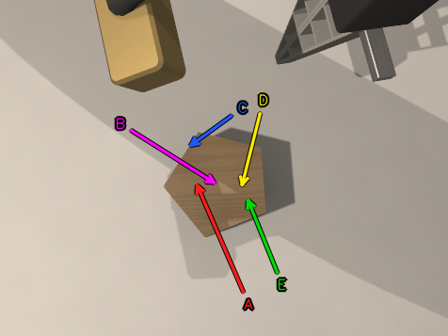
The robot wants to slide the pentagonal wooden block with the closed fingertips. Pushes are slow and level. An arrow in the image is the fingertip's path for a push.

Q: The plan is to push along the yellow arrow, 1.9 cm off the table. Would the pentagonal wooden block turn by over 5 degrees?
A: Yes.
